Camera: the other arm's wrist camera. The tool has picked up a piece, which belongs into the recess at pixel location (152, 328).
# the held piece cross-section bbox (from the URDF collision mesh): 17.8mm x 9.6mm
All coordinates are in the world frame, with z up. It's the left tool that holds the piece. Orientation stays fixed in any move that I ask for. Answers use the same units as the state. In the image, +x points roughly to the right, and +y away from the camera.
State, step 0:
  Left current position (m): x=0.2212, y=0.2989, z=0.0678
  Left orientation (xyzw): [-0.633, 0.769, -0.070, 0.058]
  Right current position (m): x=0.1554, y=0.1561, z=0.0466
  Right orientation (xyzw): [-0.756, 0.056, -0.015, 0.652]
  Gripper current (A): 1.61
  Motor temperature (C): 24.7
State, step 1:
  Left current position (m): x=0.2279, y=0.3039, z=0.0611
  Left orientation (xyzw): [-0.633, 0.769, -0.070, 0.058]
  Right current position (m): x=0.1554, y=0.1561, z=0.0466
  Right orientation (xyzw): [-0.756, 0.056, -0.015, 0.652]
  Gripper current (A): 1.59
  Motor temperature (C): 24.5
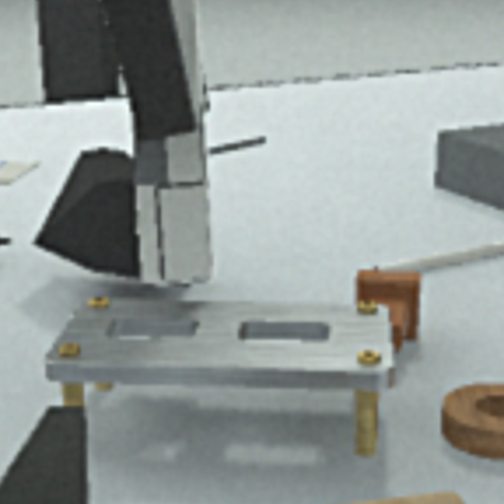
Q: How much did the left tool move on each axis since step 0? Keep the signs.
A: x=0.0067, y=0.0050, z=-0.0067
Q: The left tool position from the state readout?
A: x=0.2279, y=0.3039, z=0.0611
